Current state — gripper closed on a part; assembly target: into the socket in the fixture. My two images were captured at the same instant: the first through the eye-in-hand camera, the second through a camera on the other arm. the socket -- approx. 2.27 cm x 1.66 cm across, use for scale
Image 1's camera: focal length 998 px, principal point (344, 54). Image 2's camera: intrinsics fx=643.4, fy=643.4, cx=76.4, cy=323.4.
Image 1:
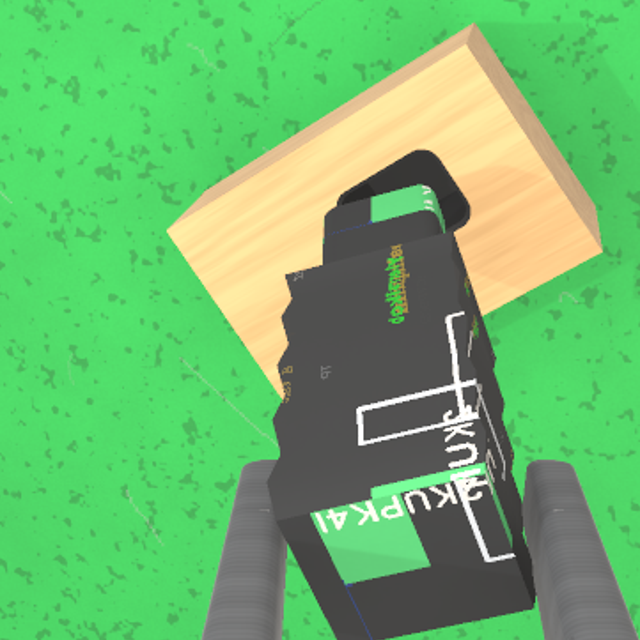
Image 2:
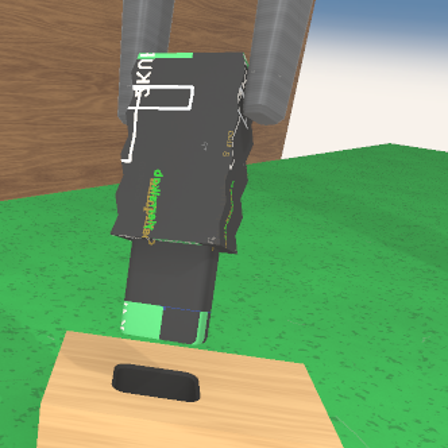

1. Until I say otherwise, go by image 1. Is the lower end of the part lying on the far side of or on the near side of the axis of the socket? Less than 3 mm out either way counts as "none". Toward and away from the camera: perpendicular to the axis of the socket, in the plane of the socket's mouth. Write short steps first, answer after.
Image 1: tip at (387, 226), socket at (402, 209)
Image 2: tip at (163, 337), socket at (156, 381)
Let g be the gap along the axis, d the offset away from image 1's camera, and s the offset to the right in image 1
s ≈ -1.6 mm
In image 1 it looks 4.1 mm out along the axis: 0.36 g + 0.93 d + 0.01 s = 4.1
In image 2 it looks 12.1 mm out along the axis: 0.89 g + 0.28 d + 0.35 s = 12.1
Solving: g = 14.6 mm, d = -1.2 mm
Answer: none

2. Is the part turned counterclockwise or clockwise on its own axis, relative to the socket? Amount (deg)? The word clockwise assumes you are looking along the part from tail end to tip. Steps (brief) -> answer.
Across its tip, its midline runs from (335, 240) to (439, 213)
Matched to the socket, that would run from (343, 252) to (432, 200)
So it's rolled about 18° clockwise
Answer: clockwise, 18 deg

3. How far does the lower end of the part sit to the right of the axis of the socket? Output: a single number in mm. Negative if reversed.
-1.6

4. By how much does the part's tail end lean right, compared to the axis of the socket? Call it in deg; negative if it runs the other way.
15

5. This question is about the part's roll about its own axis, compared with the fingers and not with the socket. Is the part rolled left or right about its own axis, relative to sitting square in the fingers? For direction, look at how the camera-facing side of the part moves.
left

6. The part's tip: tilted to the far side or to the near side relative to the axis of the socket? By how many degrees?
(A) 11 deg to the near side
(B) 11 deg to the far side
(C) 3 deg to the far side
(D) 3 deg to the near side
A

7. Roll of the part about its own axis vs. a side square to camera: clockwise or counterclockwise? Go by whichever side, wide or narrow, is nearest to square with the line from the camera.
counterclockwise

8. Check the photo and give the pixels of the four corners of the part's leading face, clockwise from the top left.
(323, 210), (428, 181), (449, 243), (347, 269)

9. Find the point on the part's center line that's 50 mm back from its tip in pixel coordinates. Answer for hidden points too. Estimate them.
(400, 432)

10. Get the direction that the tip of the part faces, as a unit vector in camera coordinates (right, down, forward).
[0.00, -0.44, 0.90]

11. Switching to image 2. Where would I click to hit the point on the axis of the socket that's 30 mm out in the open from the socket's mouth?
(172, 282)

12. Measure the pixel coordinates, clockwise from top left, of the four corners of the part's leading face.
(119, 333), (135, 331), (206, 342), (194, 345)

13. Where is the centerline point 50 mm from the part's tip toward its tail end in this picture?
(189, 152)

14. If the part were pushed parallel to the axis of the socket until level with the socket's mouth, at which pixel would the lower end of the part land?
(155, 384)

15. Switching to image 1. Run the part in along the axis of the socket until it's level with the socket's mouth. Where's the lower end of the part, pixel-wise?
(397, 201)

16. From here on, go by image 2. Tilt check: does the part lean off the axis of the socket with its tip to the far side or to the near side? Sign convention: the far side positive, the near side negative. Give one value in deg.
-18

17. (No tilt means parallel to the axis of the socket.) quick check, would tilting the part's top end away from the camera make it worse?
yes
